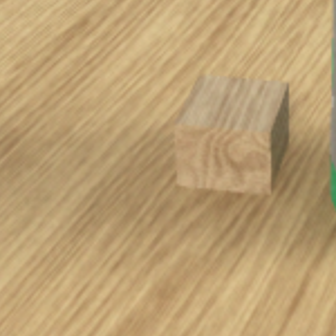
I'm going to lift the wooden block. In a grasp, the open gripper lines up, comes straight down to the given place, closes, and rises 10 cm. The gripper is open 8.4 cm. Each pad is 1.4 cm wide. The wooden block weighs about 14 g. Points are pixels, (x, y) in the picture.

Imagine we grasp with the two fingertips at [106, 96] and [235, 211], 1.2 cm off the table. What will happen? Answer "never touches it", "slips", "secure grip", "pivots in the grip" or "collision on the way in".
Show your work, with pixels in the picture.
Way in: clear.
The fingers overlap it by 1.1 cm from their tips.
They meet a corner or a slope.
That's too steep for friction to hold.
Answer: slips
